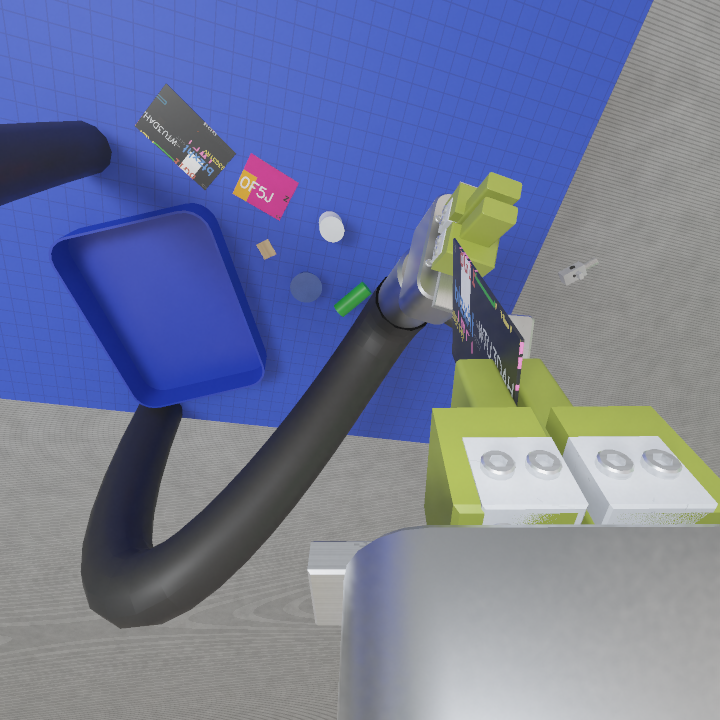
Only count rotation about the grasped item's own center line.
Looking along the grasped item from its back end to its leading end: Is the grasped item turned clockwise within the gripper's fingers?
No
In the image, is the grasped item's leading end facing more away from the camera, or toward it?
Away
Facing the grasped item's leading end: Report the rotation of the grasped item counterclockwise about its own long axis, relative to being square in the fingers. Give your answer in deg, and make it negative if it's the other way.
-4.7
